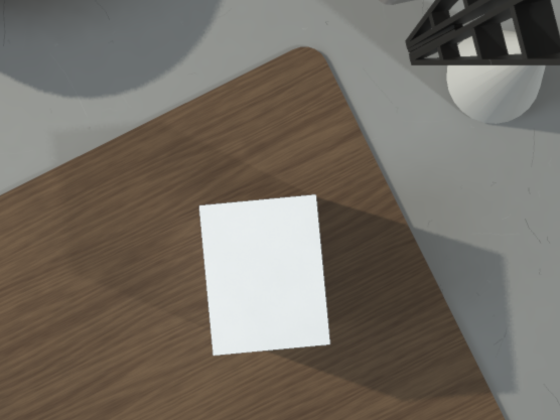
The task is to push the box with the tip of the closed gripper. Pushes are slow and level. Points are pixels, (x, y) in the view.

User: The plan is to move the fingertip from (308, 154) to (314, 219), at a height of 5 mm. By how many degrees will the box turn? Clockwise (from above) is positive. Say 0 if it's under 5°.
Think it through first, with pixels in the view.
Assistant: In the view, it goes mostly down.
The center of mass is at (266, 270). Projected to the push's height, it's at (268, 266).
The push's line passes right of the center of mass.
Pushing down, right of the center of mass, turns it clockwise.
Answer: 15
